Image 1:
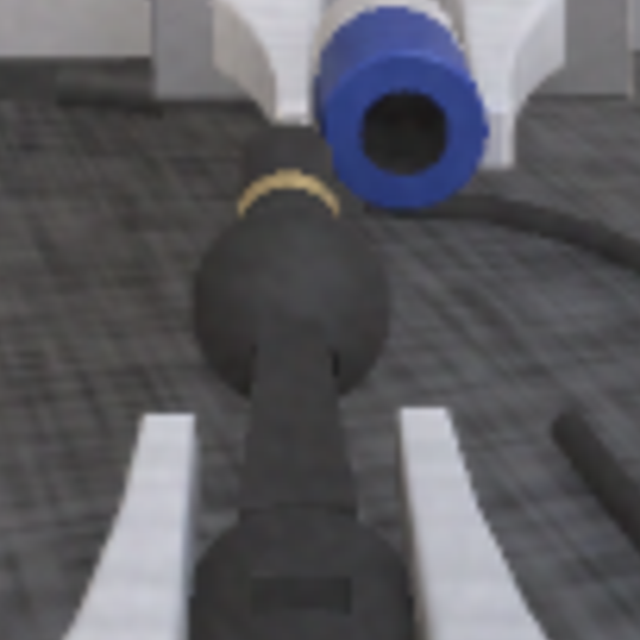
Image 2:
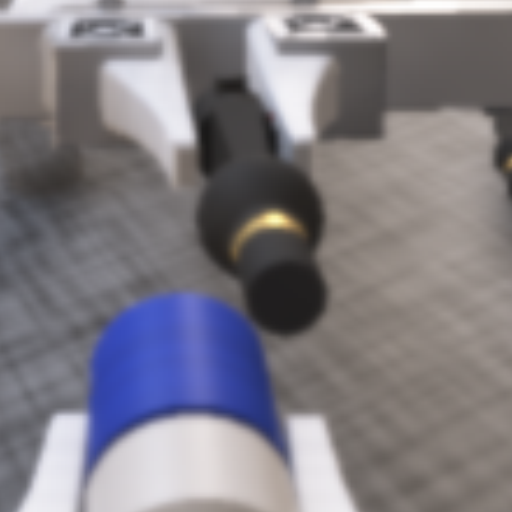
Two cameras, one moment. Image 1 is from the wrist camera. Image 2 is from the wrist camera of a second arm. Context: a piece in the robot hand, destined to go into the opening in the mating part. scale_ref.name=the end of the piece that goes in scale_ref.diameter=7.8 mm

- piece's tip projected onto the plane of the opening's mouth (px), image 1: (285, 126)
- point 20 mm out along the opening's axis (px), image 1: (429, 232)
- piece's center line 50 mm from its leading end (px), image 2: (232, 134)
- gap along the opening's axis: 7.9 mm
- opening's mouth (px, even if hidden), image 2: (178, 366)
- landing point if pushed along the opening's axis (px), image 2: (300, 353)
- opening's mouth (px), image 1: (404, 132)
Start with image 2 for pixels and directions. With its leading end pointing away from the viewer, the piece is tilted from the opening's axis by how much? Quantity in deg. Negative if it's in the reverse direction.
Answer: -8
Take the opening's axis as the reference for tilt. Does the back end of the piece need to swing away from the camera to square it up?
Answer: No
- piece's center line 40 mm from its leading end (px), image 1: (298, 528)
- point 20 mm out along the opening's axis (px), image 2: (167, 241)
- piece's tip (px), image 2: (287, 299)
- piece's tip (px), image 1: (286, 161)
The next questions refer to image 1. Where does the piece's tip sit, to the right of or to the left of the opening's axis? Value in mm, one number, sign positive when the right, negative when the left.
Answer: -10.3
